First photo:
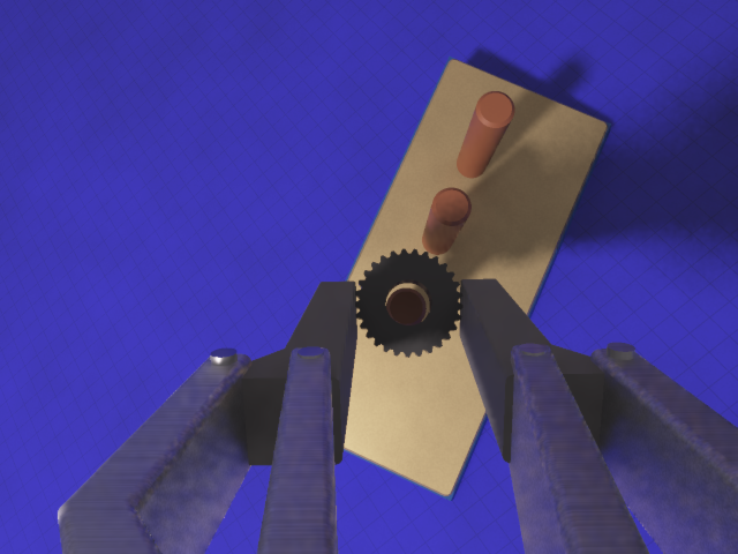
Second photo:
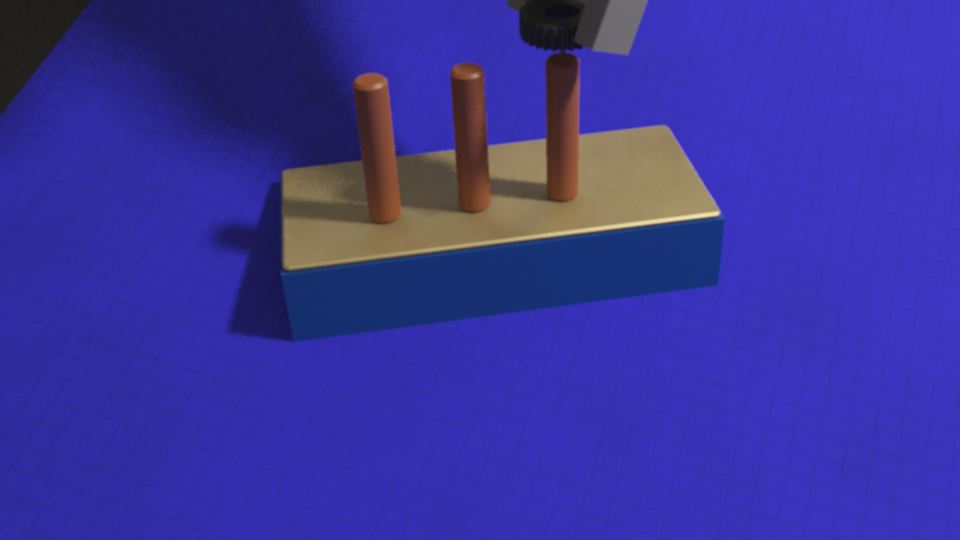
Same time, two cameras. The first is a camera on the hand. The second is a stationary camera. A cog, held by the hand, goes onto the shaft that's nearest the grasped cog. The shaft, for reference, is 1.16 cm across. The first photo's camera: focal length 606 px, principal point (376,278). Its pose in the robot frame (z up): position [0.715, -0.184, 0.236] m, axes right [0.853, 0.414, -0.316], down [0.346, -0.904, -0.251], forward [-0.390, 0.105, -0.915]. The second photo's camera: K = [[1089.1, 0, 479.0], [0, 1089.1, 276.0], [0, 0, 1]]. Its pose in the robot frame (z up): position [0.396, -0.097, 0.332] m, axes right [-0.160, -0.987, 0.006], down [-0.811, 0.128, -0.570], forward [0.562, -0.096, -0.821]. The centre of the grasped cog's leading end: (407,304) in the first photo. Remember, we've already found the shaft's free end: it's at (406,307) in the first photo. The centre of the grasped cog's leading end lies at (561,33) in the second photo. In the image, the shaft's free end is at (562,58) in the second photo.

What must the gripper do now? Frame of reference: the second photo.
It's lined up and straight, so guide it straight on.
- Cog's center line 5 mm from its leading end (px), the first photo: (408,303)
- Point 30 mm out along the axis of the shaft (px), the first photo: (410,297)
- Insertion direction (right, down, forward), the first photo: [0.02, 0.12, 0.99]
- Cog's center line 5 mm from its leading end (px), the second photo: (561,19)
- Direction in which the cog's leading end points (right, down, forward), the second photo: [0.05, 0.81, 0.59]
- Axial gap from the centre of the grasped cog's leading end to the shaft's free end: 8.7 mm
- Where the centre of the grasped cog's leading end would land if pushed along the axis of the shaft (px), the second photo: (561,58)
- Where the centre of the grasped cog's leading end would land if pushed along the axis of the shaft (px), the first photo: (406,307)
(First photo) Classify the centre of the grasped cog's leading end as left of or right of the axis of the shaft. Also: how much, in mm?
Right, 0.1 mm
